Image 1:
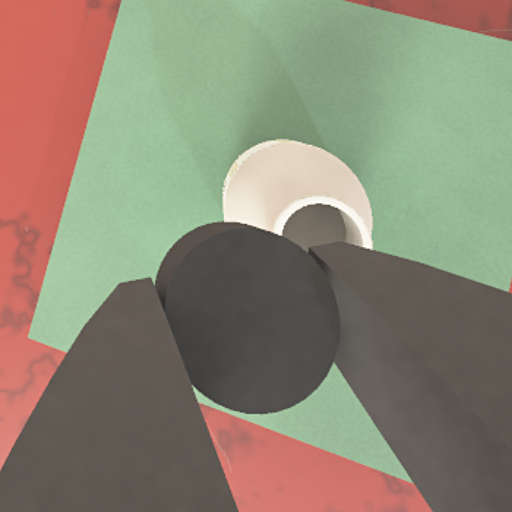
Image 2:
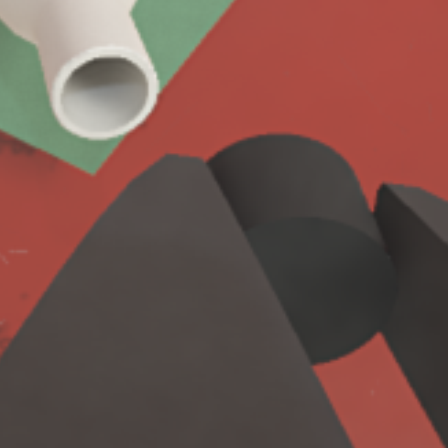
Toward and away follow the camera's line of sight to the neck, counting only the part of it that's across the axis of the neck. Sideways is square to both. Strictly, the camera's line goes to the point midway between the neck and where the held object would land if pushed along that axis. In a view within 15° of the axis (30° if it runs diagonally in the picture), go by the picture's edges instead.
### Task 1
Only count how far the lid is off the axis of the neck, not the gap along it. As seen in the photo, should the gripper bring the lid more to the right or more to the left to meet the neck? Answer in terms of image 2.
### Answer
It should bring it more to the left.
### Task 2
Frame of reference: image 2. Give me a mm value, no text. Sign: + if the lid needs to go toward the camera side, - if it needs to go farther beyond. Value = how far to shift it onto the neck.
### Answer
7
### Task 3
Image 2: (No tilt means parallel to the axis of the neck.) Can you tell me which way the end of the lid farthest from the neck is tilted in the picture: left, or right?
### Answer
Left
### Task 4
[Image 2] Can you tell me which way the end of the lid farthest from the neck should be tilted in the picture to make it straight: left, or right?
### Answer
Right
